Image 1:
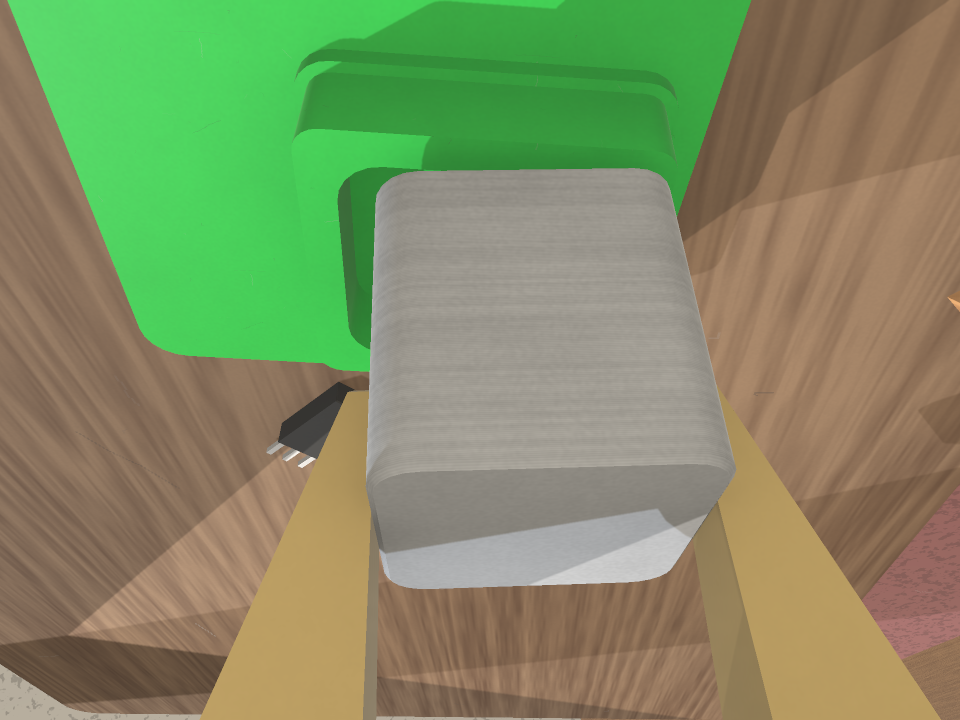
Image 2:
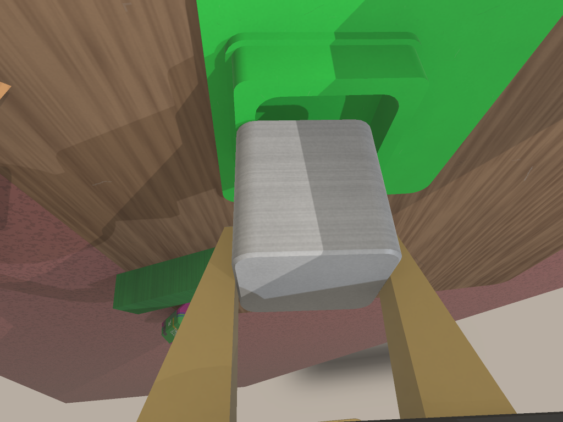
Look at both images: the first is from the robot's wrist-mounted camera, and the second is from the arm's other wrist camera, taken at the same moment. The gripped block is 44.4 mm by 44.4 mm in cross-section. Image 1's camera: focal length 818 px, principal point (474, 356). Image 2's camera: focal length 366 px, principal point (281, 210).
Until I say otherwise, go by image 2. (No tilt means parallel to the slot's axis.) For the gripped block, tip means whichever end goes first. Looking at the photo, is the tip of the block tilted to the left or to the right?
To the right.
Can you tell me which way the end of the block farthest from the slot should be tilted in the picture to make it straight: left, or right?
Right
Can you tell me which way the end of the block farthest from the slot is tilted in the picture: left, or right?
Left
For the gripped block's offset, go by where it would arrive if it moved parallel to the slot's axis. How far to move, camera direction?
5.3 mm toward the camera.
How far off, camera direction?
5.3 mm too far from the camera.
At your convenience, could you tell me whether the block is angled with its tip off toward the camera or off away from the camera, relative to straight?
Away
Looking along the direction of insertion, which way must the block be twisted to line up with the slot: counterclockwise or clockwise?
clockwise
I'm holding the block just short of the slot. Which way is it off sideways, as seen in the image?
Left.
